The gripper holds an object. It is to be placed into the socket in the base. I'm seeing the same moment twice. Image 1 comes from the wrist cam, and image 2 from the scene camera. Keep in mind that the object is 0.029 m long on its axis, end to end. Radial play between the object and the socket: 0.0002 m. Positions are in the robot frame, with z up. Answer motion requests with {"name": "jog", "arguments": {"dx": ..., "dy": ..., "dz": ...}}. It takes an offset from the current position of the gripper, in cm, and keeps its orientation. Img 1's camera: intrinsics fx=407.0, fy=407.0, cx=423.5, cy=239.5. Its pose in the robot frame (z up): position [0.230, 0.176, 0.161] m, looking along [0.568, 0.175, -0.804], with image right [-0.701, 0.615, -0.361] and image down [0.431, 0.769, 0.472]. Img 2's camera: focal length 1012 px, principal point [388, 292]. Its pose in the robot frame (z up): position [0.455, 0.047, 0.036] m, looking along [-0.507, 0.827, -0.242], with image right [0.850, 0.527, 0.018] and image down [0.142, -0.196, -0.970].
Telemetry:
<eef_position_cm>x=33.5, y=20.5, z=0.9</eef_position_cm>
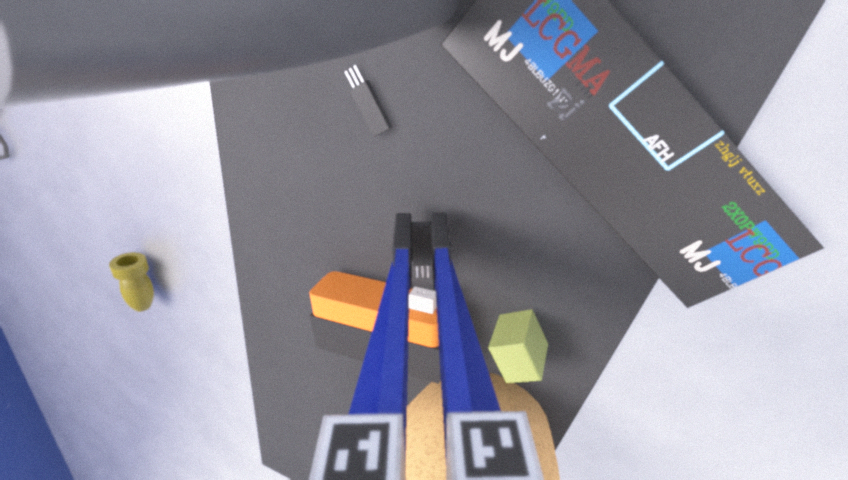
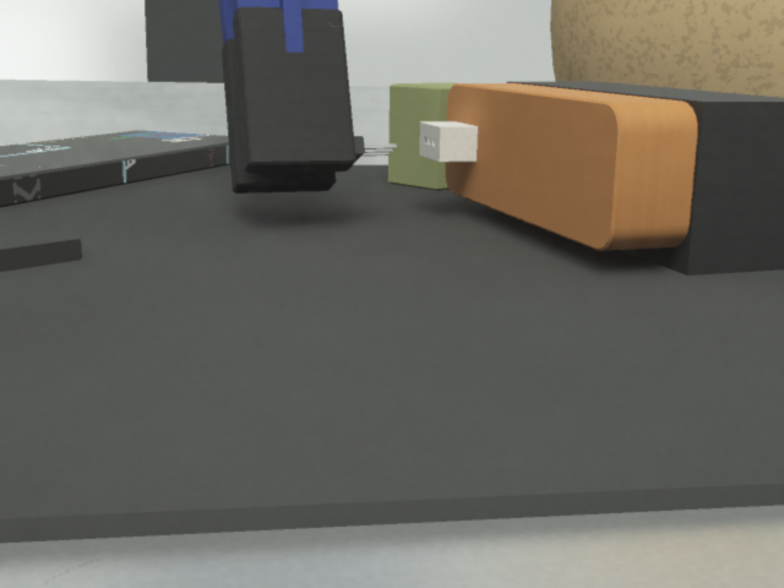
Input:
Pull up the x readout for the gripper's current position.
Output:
33.5 cm

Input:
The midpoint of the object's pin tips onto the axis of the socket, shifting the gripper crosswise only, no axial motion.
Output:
{"name": "jog", "arguments": {"dx": -0.1, "dy": 0.1, "dz": 0.1}}
